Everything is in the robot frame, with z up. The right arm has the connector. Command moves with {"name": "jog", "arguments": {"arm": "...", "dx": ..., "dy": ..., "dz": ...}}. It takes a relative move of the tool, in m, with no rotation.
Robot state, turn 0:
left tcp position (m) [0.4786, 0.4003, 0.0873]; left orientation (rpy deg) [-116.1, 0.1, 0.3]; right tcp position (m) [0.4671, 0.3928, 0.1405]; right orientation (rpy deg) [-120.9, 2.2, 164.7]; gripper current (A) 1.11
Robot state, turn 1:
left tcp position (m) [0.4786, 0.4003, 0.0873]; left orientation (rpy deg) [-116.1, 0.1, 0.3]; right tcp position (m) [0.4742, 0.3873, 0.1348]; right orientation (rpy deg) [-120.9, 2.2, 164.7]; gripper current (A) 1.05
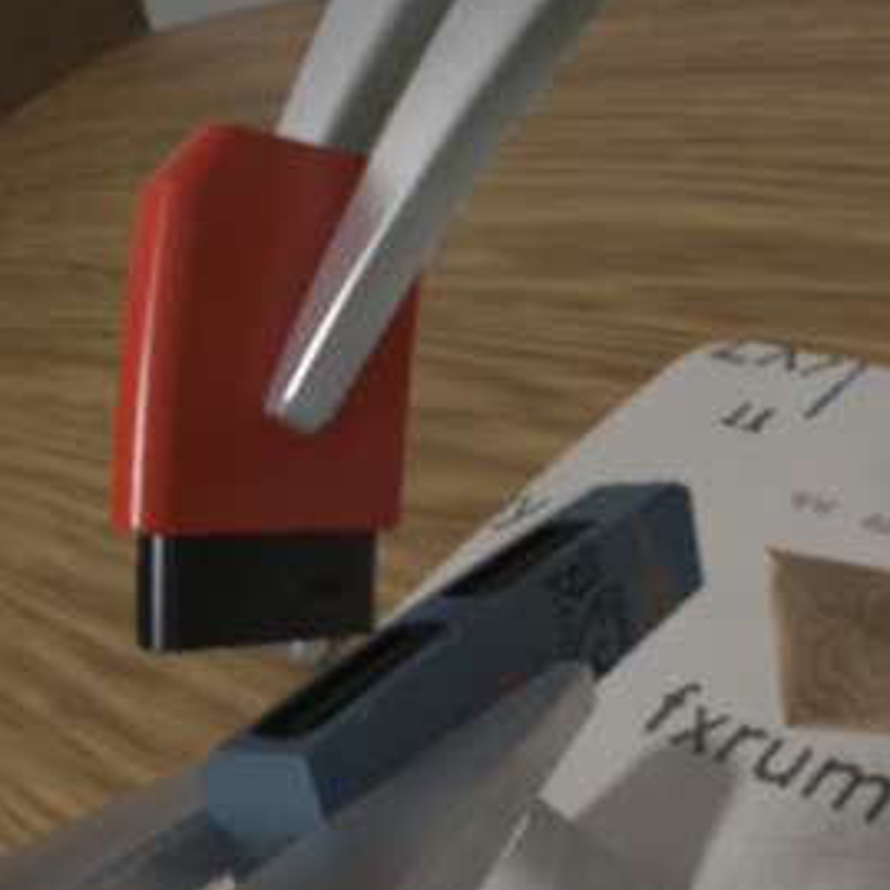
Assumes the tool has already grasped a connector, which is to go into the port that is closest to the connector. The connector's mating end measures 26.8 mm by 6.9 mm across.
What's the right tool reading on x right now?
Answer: 0.4742
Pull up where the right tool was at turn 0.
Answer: [0.4671, 0.3928, 0.1405]
